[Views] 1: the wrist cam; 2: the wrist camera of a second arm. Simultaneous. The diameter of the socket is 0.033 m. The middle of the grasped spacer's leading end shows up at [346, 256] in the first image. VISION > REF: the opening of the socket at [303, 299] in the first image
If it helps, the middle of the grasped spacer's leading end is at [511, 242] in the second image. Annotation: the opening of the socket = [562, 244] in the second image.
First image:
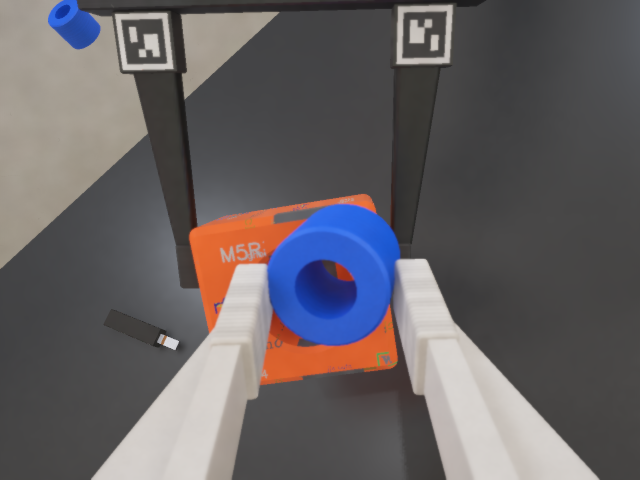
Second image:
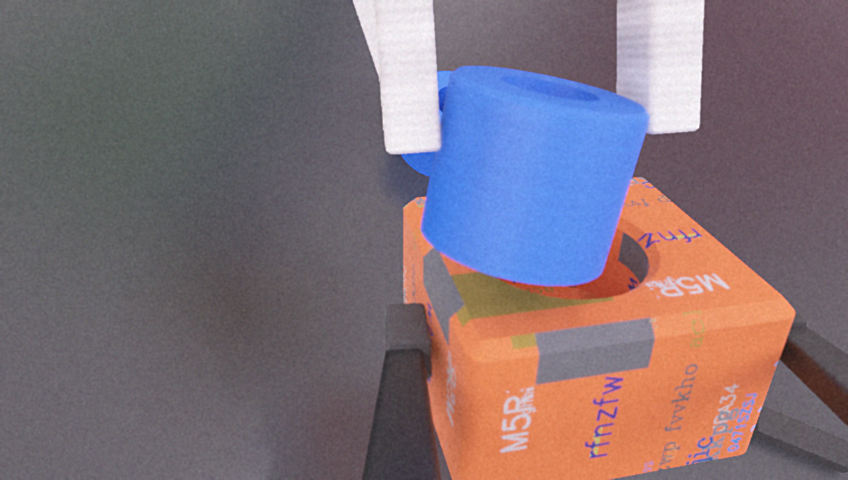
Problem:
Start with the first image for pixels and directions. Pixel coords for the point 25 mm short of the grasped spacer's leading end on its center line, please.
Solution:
[325, 289]

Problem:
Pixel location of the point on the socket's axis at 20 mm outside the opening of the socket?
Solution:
[295, 320]

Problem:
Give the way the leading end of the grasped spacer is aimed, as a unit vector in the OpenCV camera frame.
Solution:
[0.24, -0.28, 0.93]

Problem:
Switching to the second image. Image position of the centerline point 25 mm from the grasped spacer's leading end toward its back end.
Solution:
[549, 90]

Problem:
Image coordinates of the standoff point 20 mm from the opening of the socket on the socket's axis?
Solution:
[575, 148]

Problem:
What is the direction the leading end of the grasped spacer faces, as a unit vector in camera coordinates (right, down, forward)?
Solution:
[-0.18, 0.91, 0.38]

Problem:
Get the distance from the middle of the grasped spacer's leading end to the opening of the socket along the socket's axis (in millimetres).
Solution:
10.4 mm

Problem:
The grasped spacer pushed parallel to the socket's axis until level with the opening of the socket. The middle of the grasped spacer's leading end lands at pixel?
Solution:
[506, 294]

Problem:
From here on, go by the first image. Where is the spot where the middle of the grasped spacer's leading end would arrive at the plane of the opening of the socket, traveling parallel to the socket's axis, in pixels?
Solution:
[347, 249]

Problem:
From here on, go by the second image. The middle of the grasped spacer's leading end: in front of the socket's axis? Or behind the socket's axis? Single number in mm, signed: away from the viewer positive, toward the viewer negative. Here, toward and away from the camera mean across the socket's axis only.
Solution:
-19.0

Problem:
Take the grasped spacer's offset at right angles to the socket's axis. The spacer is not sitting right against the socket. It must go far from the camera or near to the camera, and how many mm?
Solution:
Far from the camera, by 19.0 mm.

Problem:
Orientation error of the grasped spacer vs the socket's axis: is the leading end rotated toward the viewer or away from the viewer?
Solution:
toward

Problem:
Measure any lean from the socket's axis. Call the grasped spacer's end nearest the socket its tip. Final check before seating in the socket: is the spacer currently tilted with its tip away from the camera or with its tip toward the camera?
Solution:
It is tilted with its tip 10° toward the camera.

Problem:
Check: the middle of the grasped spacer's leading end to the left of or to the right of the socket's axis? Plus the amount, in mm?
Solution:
left, 8.9 mm

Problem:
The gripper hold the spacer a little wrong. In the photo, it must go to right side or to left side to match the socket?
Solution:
Right side

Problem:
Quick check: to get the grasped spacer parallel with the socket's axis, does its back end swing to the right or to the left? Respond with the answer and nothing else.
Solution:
left

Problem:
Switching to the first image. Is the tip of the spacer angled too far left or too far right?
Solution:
Too far right

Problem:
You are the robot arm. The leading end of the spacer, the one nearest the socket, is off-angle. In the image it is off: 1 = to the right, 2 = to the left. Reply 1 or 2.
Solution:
1
